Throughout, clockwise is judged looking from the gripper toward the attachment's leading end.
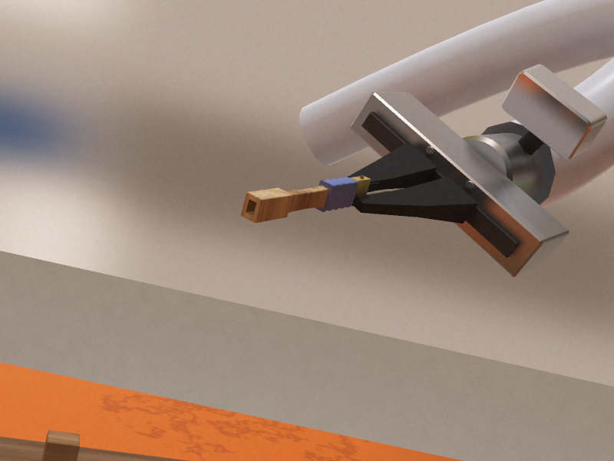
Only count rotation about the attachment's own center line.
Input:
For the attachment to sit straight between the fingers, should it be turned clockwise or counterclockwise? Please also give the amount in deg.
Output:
Counterclockwise, 18°
